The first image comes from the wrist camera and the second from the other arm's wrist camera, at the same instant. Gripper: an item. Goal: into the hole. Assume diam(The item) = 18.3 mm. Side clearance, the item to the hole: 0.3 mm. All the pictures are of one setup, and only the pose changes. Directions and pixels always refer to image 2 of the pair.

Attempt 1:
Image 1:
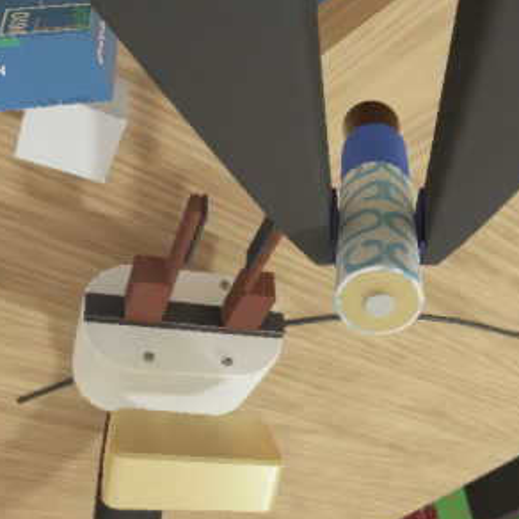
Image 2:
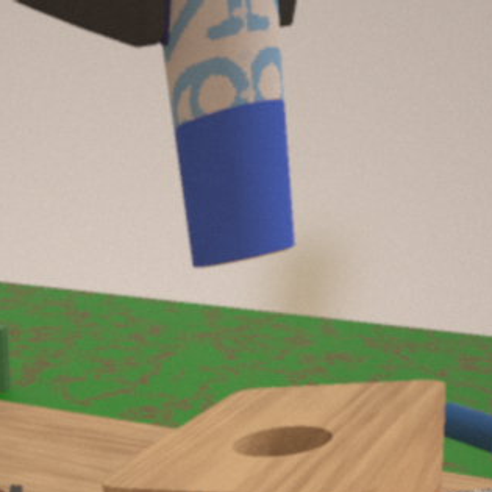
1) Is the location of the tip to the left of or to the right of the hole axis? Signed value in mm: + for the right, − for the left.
-4.3
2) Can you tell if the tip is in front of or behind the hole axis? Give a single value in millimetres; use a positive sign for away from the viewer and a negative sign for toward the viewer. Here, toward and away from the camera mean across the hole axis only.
+6.4
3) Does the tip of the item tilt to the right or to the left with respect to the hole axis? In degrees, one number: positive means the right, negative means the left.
+1

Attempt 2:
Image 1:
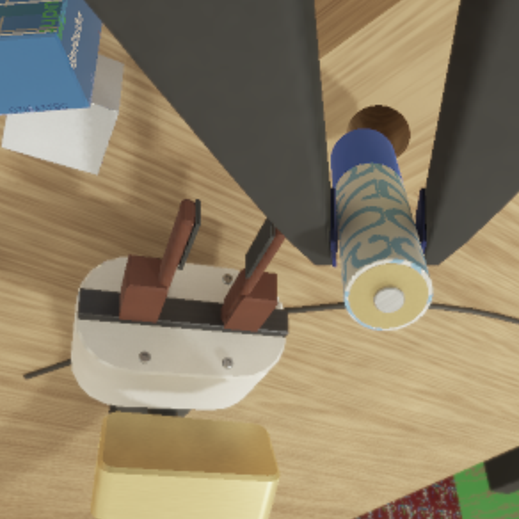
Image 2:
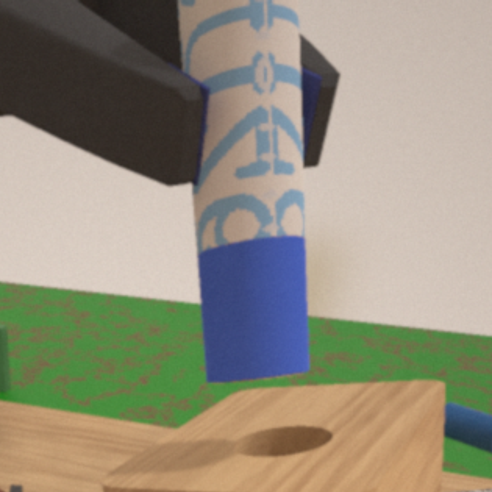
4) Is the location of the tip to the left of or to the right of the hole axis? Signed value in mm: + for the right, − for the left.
-3.5
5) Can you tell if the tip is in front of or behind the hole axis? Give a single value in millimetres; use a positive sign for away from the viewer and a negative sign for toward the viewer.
-2.4
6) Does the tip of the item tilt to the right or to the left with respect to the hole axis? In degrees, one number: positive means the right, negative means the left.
-2

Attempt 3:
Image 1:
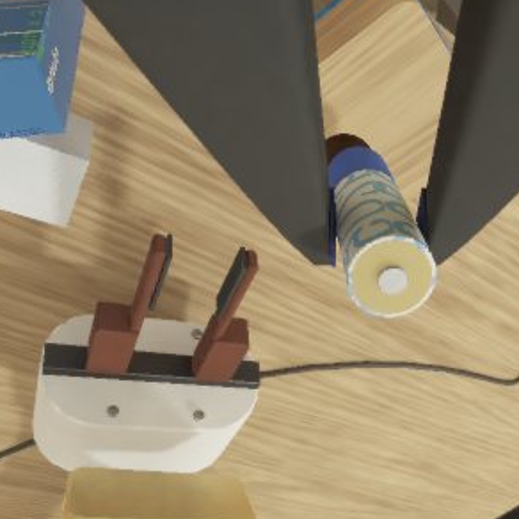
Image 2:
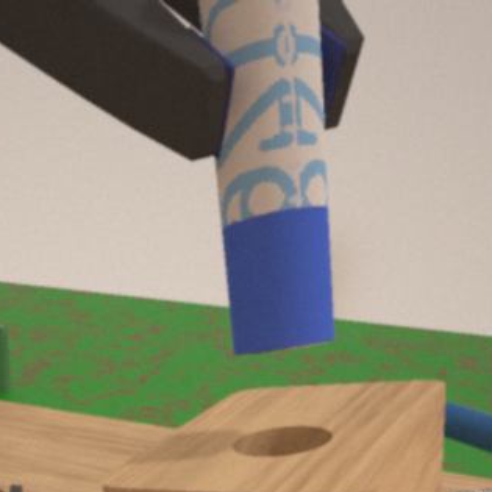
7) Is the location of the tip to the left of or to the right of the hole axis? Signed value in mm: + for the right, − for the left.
+1.6
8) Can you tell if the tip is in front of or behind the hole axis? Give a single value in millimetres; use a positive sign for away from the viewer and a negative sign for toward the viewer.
+3.8
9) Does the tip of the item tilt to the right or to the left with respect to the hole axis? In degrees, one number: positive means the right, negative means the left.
0

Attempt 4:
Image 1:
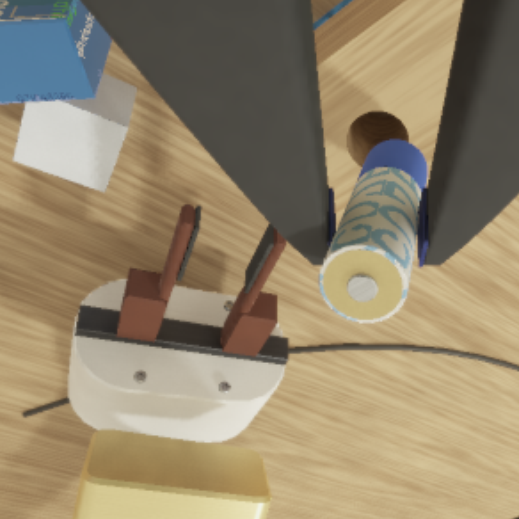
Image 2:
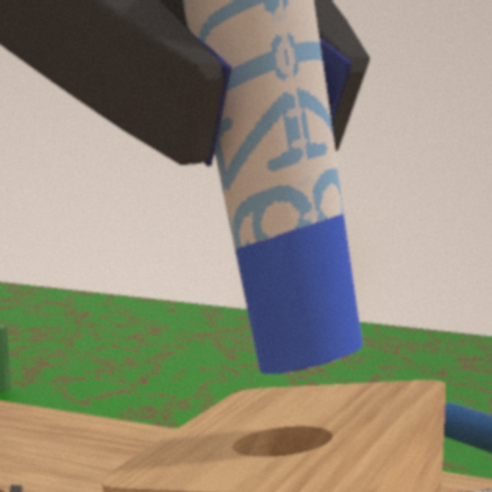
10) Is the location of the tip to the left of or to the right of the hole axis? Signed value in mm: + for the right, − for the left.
+6.1
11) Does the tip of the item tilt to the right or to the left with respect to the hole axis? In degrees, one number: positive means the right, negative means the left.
+7
